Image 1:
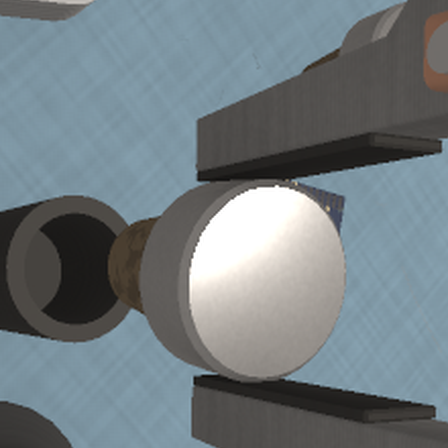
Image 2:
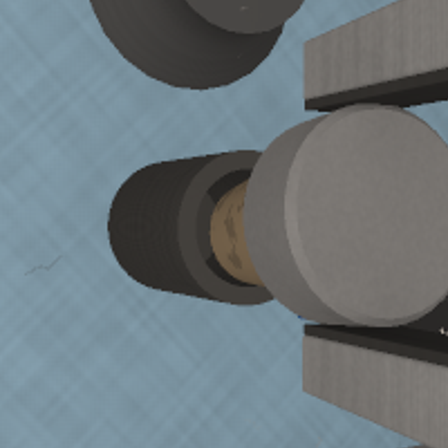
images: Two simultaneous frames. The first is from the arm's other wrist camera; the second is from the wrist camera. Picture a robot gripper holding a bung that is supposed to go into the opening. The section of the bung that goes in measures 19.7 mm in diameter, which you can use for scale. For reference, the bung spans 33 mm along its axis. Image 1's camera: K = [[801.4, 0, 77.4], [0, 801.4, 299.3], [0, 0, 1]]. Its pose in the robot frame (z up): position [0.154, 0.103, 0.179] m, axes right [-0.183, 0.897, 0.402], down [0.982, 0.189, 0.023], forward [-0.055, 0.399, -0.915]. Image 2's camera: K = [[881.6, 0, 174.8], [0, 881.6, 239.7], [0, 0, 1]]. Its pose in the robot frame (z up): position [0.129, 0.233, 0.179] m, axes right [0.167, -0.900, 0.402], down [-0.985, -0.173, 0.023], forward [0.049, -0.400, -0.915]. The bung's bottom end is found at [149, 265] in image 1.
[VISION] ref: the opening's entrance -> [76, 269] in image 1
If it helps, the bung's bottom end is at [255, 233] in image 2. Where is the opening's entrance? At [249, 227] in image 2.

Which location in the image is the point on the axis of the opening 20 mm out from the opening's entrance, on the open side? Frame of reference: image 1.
[126, 267]

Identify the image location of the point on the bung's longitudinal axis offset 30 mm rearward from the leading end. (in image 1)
[255, 281]

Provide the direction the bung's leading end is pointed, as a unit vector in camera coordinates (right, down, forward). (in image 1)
[-0.41, -0.11, 0.91]

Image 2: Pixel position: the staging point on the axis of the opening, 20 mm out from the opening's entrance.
[311, 229]

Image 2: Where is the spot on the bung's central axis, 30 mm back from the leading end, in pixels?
[370, 215]

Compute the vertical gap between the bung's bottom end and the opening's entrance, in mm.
15.1 mm

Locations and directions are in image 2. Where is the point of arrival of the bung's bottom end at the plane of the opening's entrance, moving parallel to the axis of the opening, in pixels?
[213, 231]

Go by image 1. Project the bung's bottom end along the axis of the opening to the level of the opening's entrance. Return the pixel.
[110, 266]

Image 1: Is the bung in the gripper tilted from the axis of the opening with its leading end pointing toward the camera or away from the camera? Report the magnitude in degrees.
0°

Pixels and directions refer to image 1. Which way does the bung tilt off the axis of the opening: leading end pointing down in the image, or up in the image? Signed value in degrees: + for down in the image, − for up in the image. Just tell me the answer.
-5

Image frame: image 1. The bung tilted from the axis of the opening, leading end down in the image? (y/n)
no

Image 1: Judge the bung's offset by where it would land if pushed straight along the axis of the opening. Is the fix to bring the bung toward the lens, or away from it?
Toward the lens, 7.0 mm.

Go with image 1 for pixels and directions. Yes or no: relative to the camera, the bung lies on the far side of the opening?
Yes

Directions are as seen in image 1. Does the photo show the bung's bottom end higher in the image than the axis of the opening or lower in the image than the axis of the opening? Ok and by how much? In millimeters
higher, 0.2 mm

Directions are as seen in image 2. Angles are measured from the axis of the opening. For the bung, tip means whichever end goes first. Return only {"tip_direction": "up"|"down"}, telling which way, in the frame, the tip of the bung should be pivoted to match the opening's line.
{"tip_direction": "up"}

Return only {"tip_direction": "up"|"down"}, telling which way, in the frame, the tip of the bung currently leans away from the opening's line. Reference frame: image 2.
{"tip_direction": "down"}

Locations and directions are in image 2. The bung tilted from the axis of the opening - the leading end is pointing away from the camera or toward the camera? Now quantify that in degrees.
away, 1°
